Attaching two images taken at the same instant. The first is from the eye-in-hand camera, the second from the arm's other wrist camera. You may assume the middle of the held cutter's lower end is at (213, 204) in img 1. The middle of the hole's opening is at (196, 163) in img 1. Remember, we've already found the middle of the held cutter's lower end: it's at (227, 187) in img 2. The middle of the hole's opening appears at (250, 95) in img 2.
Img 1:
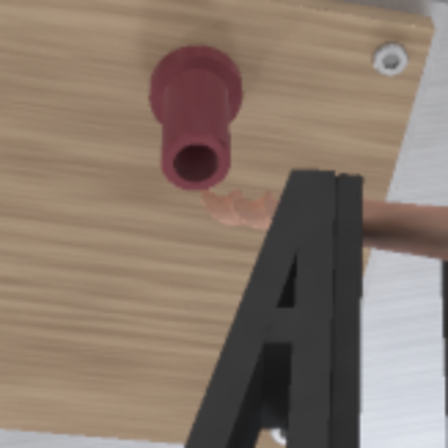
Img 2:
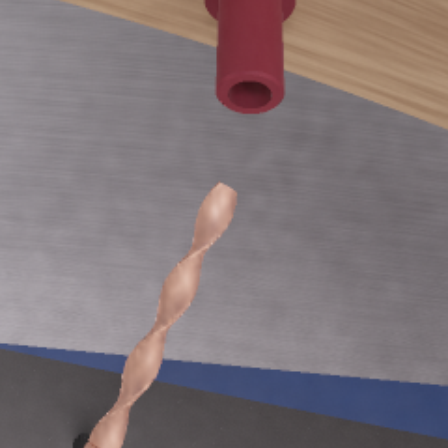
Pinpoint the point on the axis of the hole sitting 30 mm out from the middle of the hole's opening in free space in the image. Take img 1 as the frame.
(196, 311)

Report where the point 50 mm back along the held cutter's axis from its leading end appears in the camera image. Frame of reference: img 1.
(394, 227)

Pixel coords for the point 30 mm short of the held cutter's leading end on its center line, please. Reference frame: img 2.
(123, 405)

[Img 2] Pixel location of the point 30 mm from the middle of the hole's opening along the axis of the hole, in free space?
(245, 303)

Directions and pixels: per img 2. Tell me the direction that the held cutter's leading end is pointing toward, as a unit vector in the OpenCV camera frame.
[0.43, -0.90, -0.11]

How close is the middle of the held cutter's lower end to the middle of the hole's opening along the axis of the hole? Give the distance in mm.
13.3 mm

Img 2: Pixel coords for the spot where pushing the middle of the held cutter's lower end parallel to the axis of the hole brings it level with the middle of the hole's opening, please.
(230, 103)

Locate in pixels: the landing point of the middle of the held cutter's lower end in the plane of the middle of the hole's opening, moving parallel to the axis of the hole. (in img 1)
(212, 146)

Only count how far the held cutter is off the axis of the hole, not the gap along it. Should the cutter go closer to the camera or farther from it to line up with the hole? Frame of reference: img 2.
Closer

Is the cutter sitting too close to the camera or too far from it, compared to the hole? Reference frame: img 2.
Too far

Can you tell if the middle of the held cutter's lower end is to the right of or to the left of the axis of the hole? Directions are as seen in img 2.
Left

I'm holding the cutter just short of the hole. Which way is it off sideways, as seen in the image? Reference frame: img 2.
Left.

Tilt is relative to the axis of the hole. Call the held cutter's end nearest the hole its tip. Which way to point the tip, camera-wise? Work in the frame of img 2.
Away from the camera.

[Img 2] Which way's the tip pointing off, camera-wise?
Toward the camera.

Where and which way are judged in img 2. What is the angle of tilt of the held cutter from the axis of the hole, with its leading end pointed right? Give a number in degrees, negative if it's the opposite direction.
23

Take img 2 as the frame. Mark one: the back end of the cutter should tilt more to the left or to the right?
right

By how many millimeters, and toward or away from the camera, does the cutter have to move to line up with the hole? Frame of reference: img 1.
2.5 mm away from the camera.

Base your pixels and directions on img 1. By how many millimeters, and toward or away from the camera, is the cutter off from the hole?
2.5 mm toward the camera.
